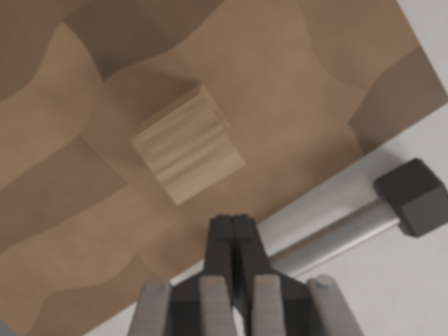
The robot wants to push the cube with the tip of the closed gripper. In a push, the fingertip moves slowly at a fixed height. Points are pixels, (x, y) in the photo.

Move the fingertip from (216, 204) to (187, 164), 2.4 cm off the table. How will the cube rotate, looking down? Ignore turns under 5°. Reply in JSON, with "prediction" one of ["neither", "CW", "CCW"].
{"prediction": "CW"}
